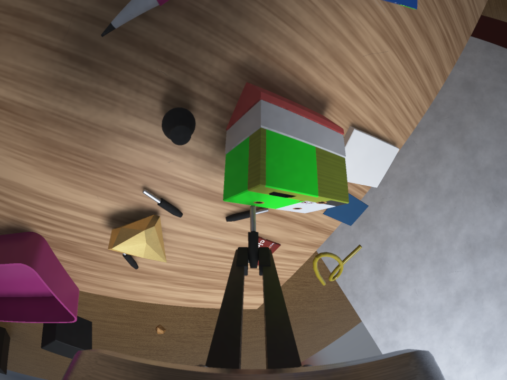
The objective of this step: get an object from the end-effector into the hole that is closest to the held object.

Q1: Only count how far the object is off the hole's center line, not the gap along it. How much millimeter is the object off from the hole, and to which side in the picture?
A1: 4.1 mm to the left
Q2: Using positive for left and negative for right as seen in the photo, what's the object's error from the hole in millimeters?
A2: +4.1 mm
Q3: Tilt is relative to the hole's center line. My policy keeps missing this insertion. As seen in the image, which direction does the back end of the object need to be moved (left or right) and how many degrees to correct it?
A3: Left, 2 degrees
